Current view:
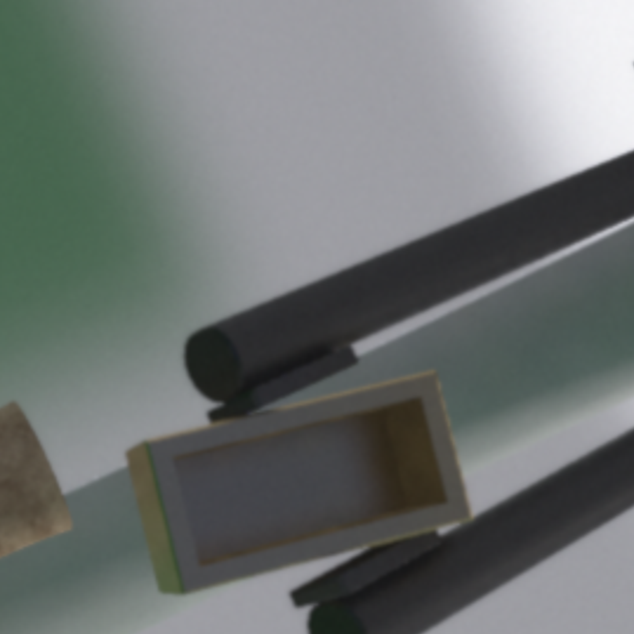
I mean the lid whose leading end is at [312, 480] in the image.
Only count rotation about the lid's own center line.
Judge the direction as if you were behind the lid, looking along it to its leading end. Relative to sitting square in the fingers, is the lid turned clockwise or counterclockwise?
Counterclockwise
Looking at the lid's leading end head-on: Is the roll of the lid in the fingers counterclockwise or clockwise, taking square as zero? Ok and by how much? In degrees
11° clockwise
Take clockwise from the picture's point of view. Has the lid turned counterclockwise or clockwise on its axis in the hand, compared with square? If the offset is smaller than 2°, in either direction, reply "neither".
Clockwise
